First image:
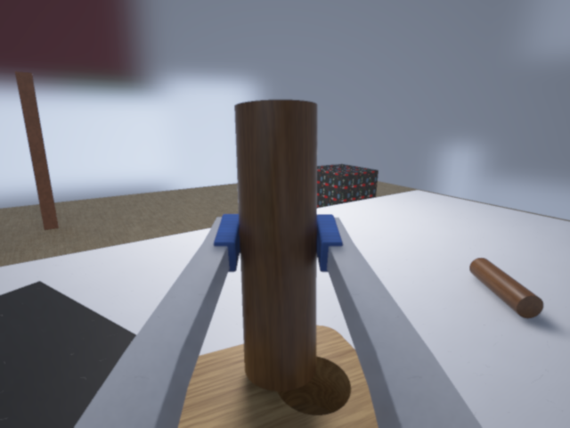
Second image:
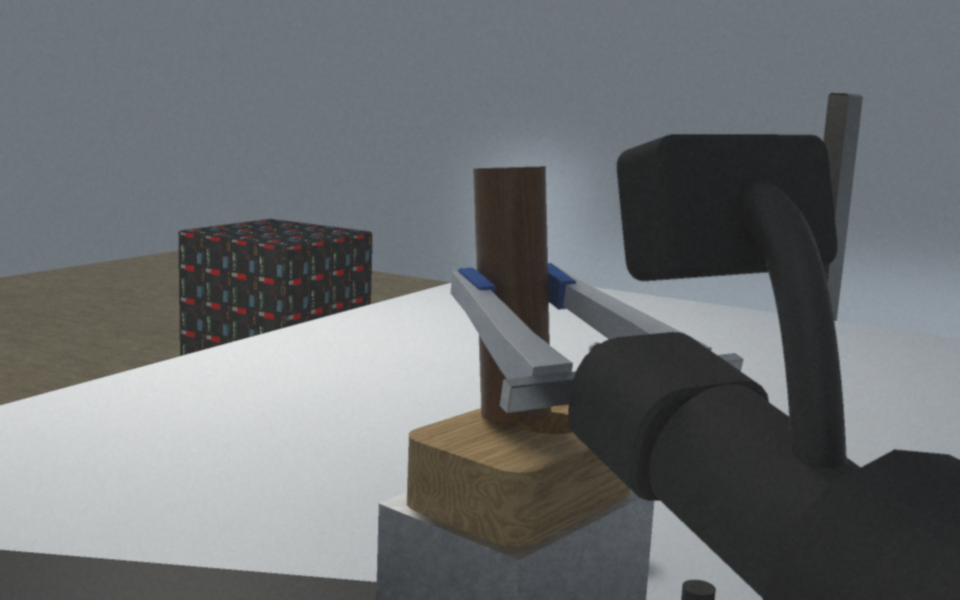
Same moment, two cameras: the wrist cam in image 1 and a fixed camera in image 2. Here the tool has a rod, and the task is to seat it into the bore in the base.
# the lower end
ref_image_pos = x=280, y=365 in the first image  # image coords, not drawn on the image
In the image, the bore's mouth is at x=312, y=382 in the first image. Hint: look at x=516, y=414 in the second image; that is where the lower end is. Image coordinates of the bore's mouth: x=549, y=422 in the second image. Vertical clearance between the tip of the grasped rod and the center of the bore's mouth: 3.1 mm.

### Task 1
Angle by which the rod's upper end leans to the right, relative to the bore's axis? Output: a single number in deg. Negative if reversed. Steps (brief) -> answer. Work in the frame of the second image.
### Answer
Lower end at x=516, y=414
50 mm back along its center line: x=512, y=295
If it were straight, that would be at x=522, y=296
The difference has a component of 9.9 px to the left
At about 2.45 px/mm, that's 9.9 / 2.45 = 4.0 mm
Its upper end leans asin(4.0 / 50) = 5° that way, so its lower end points to the right
Final answer: -5

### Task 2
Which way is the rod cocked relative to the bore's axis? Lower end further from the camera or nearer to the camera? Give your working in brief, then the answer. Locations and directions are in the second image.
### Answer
Lower end at x=516, y=414
50 mm back along its center line: x=512, y=295
If it were straight, that would be at x=522, y=296
The difference has a component of 1.6 px further from the camera
At about 0.48 px/mm, that's 1.6 / 0.48 = 3.3 mm
Its upper end leans asin(3.3 / 50) = 4° that way, so its lower end points nearer to the camera
Final answer: nearer

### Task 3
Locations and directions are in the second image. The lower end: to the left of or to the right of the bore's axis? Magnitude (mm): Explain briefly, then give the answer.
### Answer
Lower end at x=516, y=414, bore at x=549, y=422
Gap along the axis ≈ 3.1 mm
Pushed straight in, it lands at x=515, y=421
Its miss has a component of 33.2 px to the left
Scale that way ≈ 2.4 px/mm
Offset = 33.2 / 2.4 = 13.8 mm
Final answer: 13.8 mm left

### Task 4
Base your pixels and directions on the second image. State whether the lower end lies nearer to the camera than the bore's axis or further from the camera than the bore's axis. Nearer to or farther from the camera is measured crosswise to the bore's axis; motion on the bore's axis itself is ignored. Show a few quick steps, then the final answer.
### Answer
The second image: lower end at x=516, y=414, bore at x=549, y=422
The first image: lower end at x=280, y=365, bore at x=312, y=382
Let g be the gap along the axis, d the offset away from the second image's camera, and s the offset to the right in the second image
s ≈ -13.8 mm
In the second image it looks 2.3 mm out along the axis: 0.95 g + 0.31 d + 0.01 s = 2.3
In the first image it looks 4.6 mm out along the axis: 0.73 g + 0.64 d - 0.25 s = 4.6
Solving: g = 3.2 mm, d = -1.8 mm
Final answer: nearer
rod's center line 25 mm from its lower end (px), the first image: x=279, y=308
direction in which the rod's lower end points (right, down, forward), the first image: [0.02, 0.99, 0.17]
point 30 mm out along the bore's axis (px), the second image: x=553, y=352
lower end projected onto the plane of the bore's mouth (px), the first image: x=280, y=371

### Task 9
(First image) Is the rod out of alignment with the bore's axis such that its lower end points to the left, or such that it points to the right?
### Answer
right
